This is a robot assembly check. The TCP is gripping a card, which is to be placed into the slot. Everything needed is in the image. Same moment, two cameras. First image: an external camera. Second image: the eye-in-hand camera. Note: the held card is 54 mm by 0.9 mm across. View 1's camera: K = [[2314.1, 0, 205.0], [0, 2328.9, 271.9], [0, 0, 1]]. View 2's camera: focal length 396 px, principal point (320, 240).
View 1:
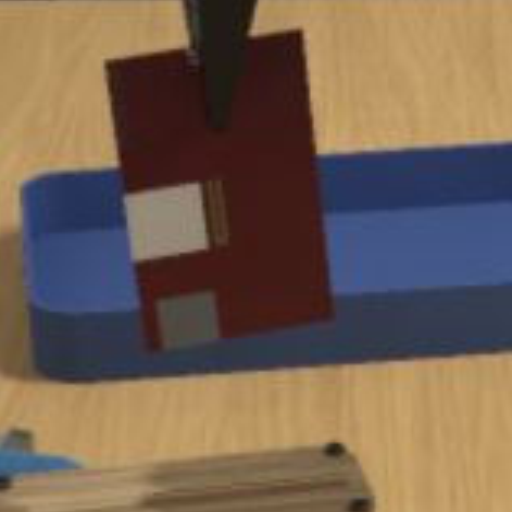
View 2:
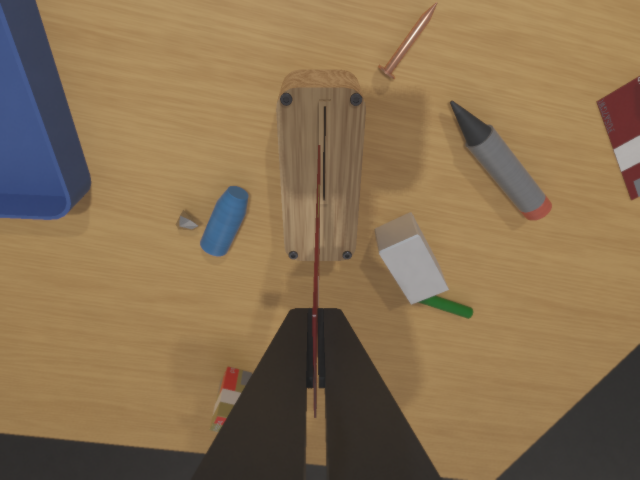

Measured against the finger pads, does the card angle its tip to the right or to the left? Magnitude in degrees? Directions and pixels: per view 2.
right, 1°

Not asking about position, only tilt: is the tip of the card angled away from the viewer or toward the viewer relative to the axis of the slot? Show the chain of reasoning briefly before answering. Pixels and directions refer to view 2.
If it were straight, the card would be seen about 30° from end-on
It's seen about 35° from end-on
Its tail end leans 35 - 30 = 5° away from the viewer, so its tip points toward the viewer
So: toward

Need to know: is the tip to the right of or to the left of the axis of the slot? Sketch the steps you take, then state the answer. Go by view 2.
Tip at (319, 199), slot at (324, 157)
Gap along the axis ≈ 45.2 mm
Pushed straight in, it lands at (318, 157)
Its miss has a component of 5.4 px to the left
Scale that way ≈ 1.85 px/mm
Offset = 5.4 / 1.85 = 2.9 mm
So: left
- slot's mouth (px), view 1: (246, 483)
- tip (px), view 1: (240, 336)
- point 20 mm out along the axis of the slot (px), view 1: (245, 421)
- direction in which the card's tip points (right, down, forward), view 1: [0.12, 0.91, 0.40]
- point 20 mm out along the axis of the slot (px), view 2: (324, 173)
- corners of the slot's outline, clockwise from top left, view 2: (323, 108), (326, 108), (324, 199), (322, 199)
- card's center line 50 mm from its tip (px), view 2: (317, 281)
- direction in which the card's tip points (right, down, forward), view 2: [0.01, -0.66, 0.75]
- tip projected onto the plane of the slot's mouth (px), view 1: (244, 478)

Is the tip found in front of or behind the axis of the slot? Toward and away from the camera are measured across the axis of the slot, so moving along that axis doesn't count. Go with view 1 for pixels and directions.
behind

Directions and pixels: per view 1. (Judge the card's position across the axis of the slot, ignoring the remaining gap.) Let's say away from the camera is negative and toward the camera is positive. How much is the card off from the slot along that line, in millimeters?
-2.9 mm
